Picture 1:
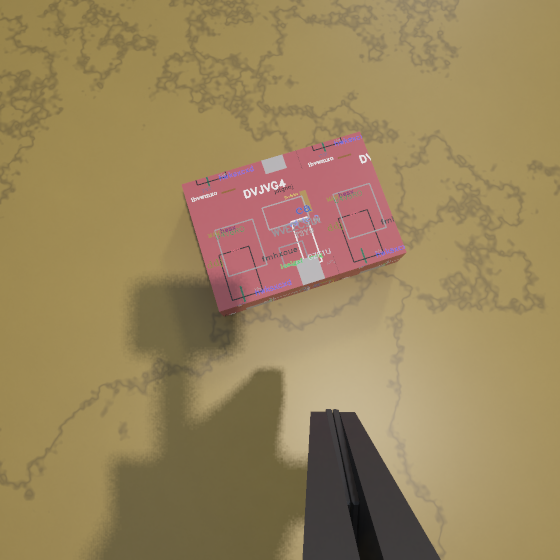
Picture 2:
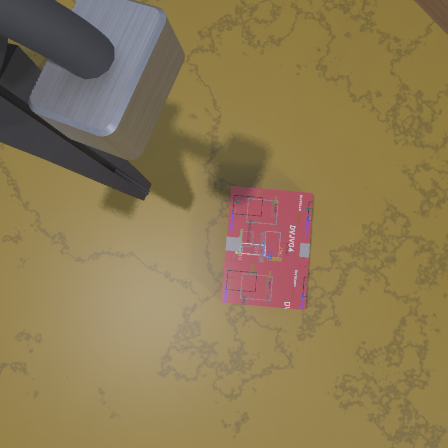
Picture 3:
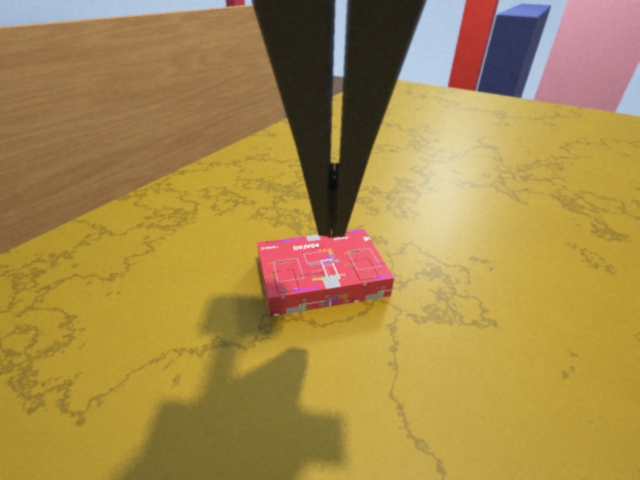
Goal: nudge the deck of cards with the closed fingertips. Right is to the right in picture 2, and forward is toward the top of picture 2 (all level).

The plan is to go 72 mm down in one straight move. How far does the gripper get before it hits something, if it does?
All the way
